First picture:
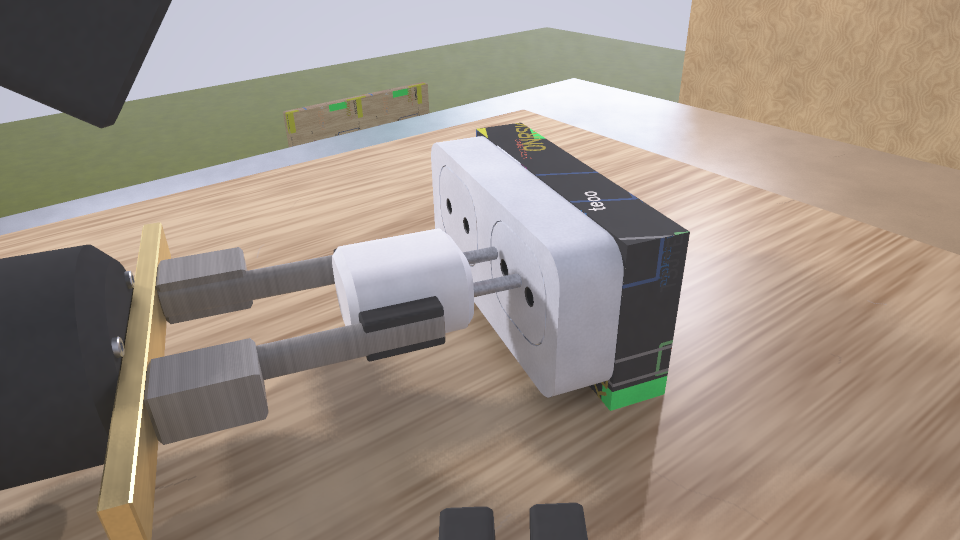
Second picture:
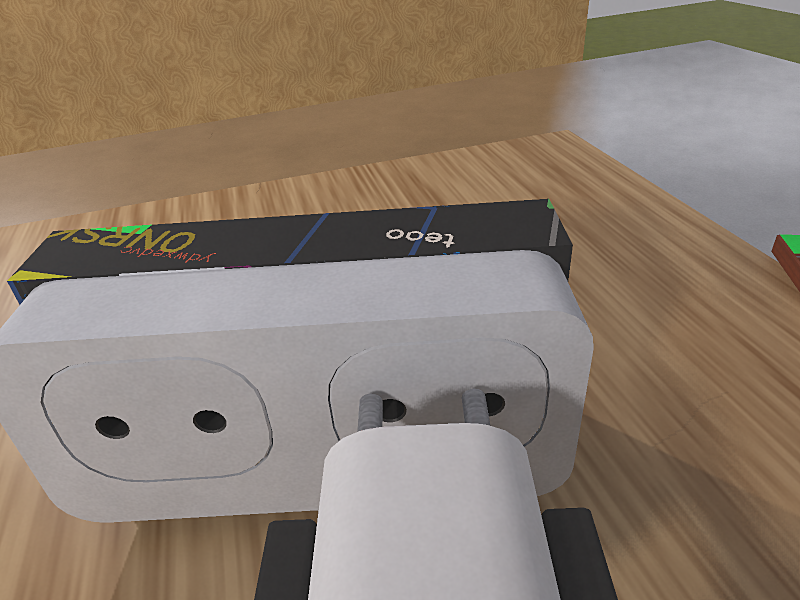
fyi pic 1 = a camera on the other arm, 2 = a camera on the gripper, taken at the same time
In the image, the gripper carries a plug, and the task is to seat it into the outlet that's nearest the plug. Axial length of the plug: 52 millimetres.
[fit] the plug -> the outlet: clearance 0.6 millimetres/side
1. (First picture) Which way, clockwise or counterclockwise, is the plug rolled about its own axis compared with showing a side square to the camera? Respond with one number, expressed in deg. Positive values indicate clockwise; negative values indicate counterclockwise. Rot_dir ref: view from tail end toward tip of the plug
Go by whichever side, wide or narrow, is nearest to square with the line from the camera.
32
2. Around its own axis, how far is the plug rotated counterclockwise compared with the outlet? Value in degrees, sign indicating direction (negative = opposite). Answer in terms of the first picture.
0
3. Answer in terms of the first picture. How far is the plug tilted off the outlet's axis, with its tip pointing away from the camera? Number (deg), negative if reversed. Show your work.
If it were straight, the plug would be seen about 69° from end-on
It's seen about 70° from end-on
Its tail end leans 70 - 69 = 1° away from the camera, so its tip points toward the camera
=> -1
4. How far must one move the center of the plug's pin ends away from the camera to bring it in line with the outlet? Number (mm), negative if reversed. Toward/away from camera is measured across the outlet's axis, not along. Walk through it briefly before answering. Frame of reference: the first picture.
The first picture: tip at [507, 265], outlet at [516, 282]
The second picture: tip at [422, 397], outlet at [439, 407]
Let g be the gap along the axis, d the offset away from the first picture's camera, and s the offset downward in the first picture
s ≈ -5.6 mm
In the first picture it looks 1.5 mm out along the axis: 0.93 g + 0.36 d + 0.01 s = 1.5
In the second picture it looks -3.0 mm across the axis (right is positive): -0.87 d + 0.49 s = -3.0
Solving: g = 1.6 mm, d = 0.3 mm
=> -0.3
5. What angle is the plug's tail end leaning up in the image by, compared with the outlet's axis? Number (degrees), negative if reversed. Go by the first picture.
0
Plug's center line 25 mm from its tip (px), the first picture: [431, 281]
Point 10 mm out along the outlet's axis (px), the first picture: [486, 288]
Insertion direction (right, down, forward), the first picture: [0.93, -0.20, 0.31]
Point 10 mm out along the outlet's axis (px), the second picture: [443, 448]
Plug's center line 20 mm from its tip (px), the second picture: [426, 487]
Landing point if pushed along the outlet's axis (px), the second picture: [421, 391]
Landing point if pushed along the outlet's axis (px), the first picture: [512, 264]
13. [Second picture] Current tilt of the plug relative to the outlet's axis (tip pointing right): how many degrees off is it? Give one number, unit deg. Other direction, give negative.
1
